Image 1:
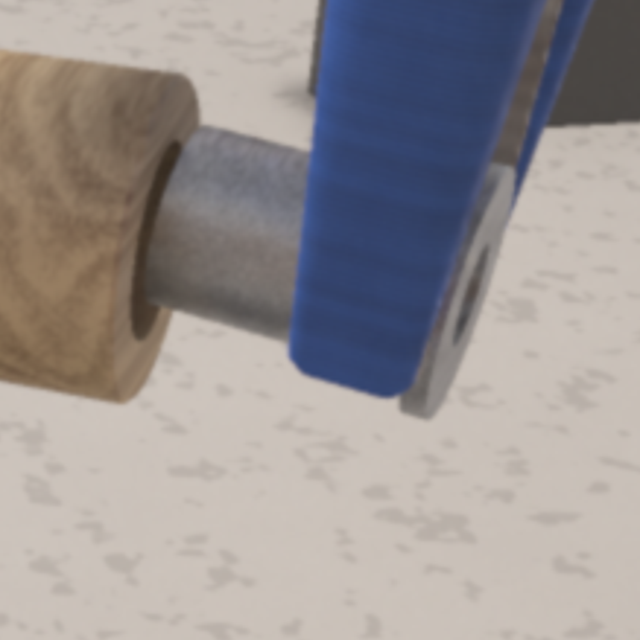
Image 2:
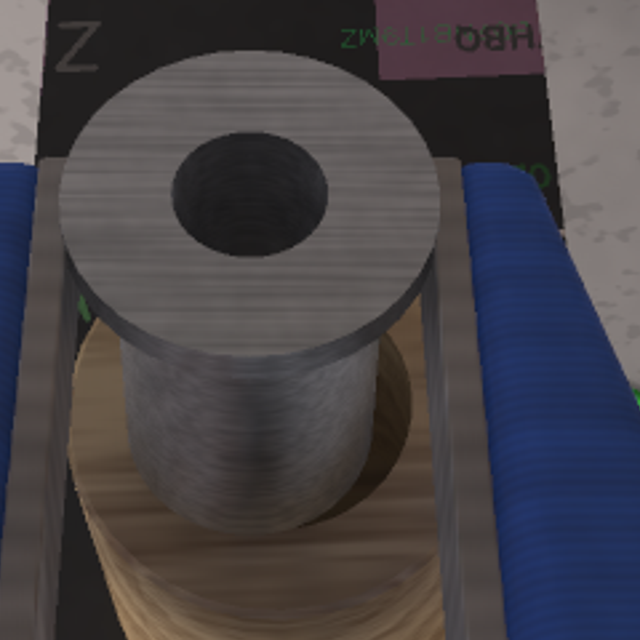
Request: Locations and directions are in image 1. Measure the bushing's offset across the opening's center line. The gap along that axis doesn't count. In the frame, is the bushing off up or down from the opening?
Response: up
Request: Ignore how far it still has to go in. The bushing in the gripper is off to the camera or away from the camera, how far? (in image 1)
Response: Away from the camera, 0.9 mm.
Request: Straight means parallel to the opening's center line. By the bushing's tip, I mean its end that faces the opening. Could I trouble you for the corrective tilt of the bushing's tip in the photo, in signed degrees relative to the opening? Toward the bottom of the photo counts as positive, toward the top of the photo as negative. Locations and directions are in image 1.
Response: +7°
